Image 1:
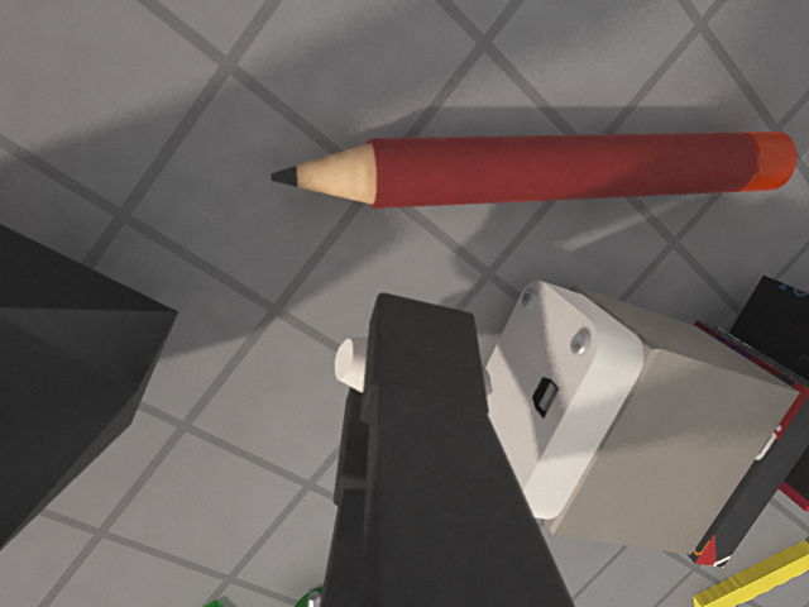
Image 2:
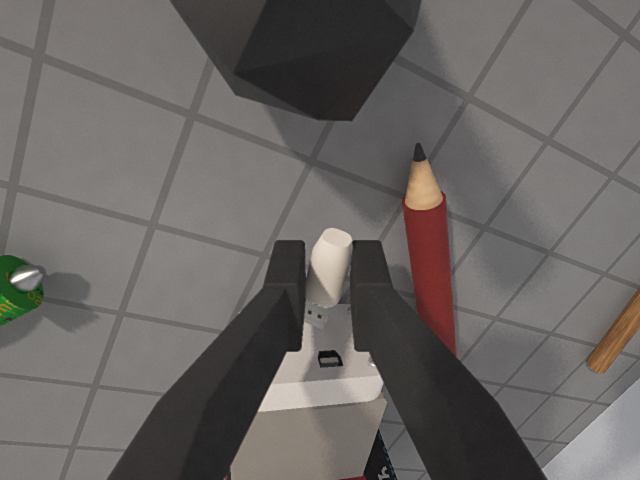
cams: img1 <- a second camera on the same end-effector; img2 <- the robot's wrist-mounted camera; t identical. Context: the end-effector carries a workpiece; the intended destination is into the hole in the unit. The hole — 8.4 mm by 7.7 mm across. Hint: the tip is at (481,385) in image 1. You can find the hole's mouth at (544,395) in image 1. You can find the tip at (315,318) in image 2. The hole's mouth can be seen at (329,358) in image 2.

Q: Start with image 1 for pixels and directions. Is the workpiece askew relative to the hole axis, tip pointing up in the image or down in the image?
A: up
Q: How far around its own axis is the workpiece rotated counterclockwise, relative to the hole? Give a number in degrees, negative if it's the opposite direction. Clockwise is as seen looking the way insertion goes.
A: -32
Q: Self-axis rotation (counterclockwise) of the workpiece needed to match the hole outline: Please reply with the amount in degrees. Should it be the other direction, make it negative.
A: +32
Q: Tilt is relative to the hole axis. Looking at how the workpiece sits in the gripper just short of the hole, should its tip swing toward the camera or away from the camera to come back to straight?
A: Its tip should swing 7° toward the camera.
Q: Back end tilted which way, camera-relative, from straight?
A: Toward the camera.
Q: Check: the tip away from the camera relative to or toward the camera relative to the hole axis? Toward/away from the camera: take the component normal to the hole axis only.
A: away
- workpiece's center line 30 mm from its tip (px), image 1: (371,364)
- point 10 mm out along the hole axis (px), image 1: (508,386)
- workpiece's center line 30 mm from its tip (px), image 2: (332,253)
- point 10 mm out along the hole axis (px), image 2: (334,337)
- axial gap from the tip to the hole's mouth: 12 mm
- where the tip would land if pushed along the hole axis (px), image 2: (310,342)
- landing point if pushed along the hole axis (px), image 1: (520,395)
